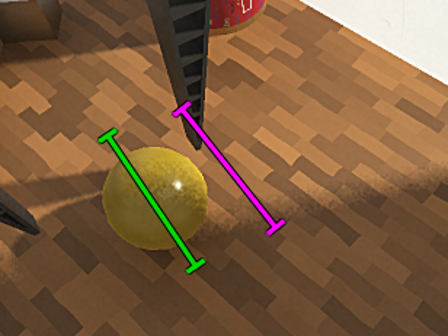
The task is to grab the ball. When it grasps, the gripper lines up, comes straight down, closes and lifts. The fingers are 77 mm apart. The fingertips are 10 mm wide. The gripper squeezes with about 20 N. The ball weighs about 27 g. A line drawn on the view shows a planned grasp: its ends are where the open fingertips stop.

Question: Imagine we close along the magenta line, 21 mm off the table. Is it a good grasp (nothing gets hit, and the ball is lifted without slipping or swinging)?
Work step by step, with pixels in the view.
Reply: Open fingertips: [181, 109] and [275, 227]
Way in: clear.
Between the pads: nothing. They close 7 mm to the side of it.
Answer: No.
